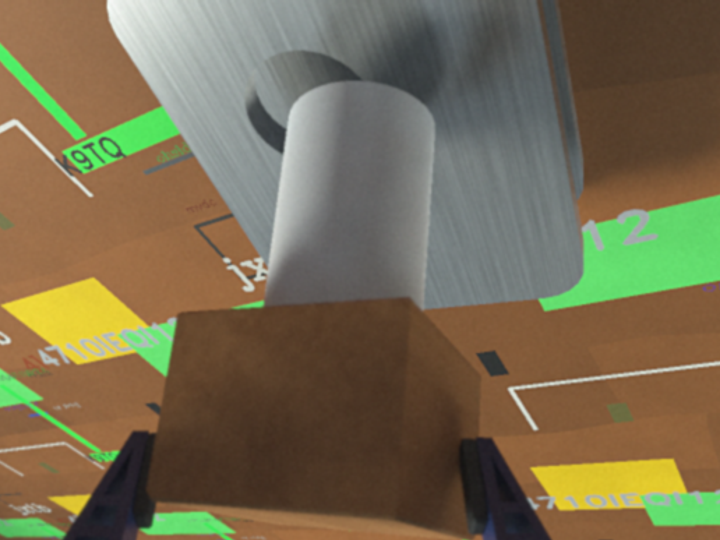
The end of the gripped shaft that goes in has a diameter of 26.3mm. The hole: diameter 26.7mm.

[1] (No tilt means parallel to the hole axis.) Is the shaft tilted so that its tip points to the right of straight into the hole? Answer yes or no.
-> no
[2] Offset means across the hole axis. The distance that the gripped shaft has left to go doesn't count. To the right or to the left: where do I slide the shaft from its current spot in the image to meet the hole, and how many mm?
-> To the left, 10.2 mm
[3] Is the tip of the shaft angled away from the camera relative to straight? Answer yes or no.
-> no
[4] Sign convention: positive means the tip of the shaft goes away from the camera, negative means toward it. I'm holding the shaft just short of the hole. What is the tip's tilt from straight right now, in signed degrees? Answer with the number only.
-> -16.4
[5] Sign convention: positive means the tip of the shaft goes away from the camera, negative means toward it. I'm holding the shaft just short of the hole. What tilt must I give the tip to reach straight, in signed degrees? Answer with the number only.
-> 16.4
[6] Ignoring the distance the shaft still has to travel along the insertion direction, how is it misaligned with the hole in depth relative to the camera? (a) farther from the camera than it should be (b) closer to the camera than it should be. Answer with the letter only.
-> b
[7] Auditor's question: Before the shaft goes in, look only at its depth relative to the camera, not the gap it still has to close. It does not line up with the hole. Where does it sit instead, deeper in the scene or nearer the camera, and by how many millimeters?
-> Nearer the camera, 8.8 mm
